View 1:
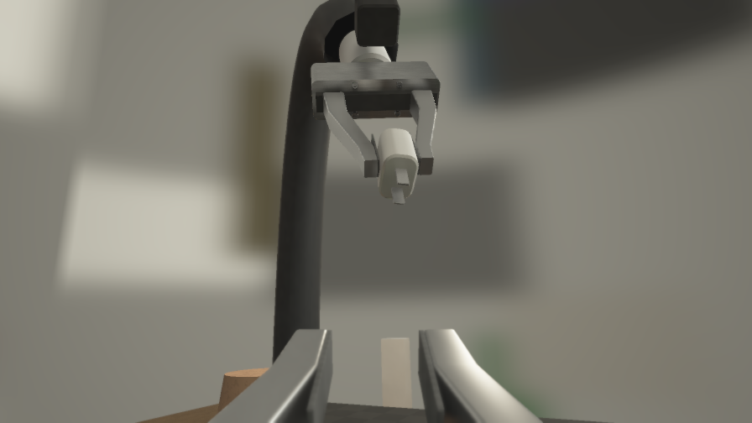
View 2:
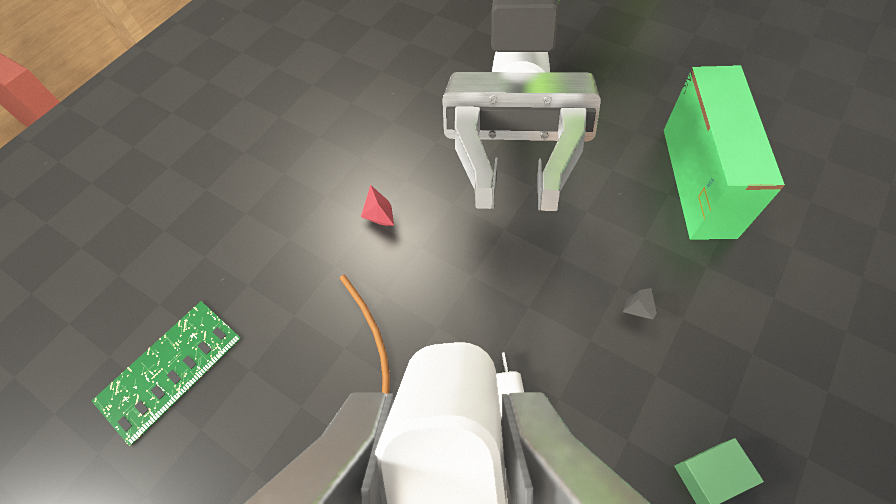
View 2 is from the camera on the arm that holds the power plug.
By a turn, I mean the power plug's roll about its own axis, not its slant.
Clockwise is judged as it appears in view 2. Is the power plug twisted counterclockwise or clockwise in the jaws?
Counterclockwise

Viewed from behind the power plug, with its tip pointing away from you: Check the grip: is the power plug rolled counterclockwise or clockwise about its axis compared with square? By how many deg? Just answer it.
7° counterclockwise

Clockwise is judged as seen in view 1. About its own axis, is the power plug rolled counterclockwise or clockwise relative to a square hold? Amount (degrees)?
7° clockwise
